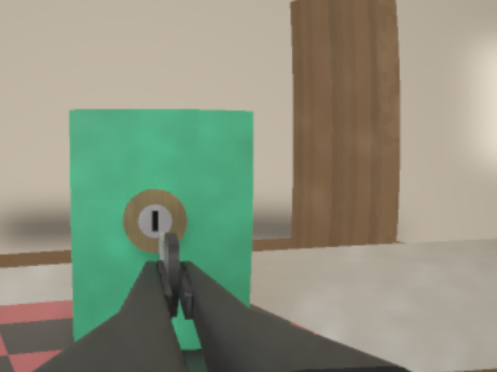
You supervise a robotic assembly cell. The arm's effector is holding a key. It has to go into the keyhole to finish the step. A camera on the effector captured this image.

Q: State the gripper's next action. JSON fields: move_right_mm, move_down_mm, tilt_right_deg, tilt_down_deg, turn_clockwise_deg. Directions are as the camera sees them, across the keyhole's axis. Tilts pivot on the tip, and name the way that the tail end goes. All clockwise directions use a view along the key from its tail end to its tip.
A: {"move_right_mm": 0.1, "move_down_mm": -3.9, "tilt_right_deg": 2, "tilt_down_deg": -5, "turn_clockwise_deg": -1}
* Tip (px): (161, 240)
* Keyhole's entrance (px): (155, 221)
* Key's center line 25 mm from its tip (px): (166, 256)
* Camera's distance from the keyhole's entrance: 24.4 cm
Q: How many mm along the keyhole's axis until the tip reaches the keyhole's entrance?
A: Unclear from nearly end-on: about 27 to 52 mm. A side view would help.
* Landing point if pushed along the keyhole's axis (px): (155, 230)
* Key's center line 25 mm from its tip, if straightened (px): (168, 249)
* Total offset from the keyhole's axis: 3.9 mm
